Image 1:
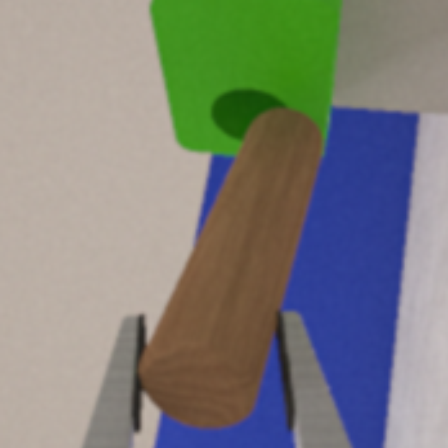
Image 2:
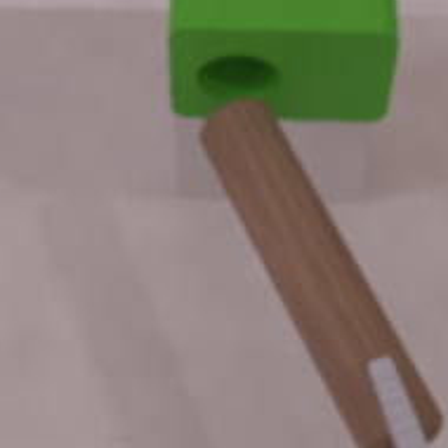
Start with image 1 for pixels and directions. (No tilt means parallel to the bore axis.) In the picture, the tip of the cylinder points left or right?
right
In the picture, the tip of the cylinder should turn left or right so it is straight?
left
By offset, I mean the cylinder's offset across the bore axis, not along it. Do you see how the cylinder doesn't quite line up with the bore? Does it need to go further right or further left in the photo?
It needs to go further left.
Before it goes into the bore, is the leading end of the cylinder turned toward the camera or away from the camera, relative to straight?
away
